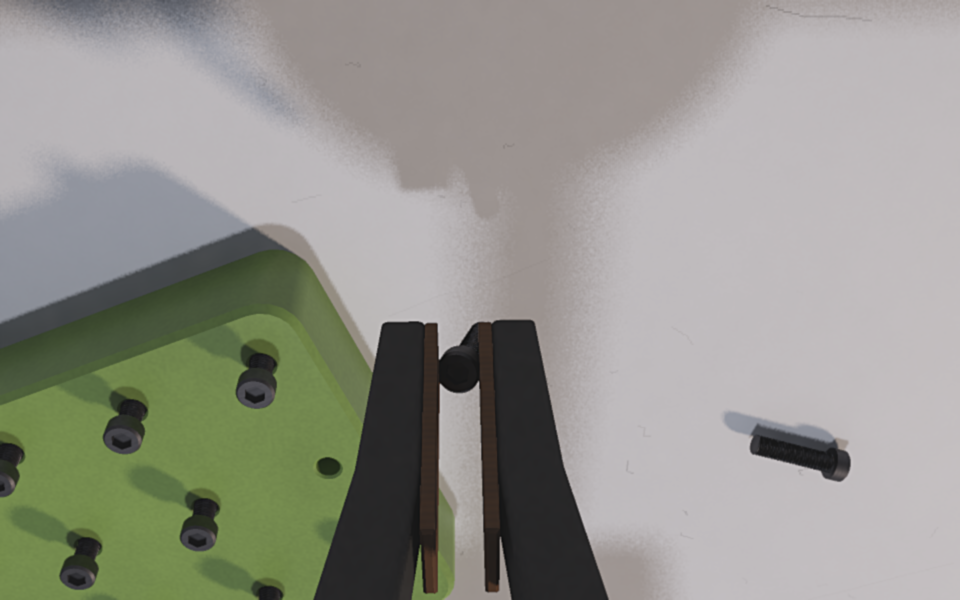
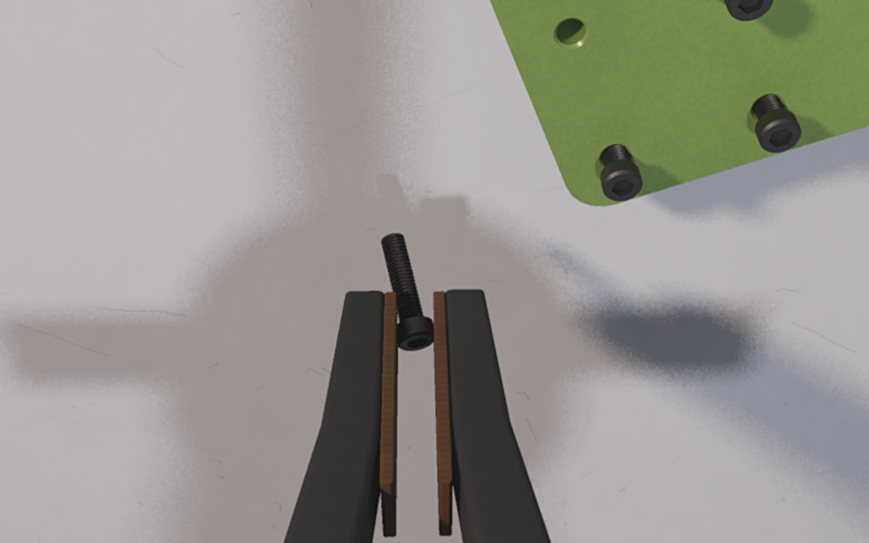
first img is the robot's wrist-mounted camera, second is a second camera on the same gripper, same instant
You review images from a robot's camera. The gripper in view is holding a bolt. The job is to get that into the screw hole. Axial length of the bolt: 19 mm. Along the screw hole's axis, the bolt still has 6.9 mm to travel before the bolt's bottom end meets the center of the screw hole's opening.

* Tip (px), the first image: (482, 333)
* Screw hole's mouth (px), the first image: (327, 468)
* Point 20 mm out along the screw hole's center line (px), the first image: (316, 553)
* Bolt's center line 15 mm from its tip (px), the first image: (462, 364)
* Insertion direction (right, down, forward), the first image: [-0.02, -0.55, 0.83]
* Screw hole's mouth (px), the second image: (571, 33)
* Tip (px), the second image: (392, 238)
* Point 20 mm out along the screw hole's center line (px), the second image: (588, 113)
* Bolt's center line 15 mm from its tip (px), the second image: (412, 320)
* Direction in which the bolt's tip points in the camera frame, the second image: [-0.22, -0.86, 0.47]
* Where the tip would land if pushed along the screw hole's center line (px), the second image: (392, 211)
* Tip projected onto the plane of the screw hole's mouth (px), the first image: (481, 307)

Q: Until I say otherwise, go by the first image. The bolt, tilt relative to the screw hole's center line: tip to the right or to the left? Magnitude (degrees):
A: Right, 13°

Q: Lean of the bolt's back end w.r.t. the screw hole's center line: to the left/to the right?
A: Left

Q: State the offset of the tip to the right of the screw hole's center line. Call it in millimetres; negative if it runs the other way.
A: 23.6

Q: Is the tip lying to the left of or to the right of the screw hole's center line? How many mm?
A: Right, 23.6 mm

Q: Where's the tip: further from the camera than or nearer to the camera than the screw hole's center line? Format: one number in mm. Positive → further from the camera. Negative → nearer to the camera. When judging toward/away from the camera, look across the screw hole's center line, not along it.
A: -35.3

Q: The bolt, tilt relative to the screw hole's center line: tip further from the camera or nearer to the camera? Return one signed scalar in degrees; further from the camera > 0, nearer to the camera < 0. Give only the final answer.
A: 17

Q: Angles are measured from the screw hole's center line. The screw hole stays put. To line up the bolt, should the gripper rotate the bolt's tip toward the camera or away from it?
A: Rotate the tip 17° toward the camera.

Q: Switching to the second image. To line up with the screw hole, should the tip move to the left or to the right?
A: Right

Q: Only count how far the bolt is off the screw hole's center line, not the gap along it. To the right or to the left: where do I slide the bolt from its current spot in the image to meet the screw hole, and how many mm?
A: To the right, 29.6 mm
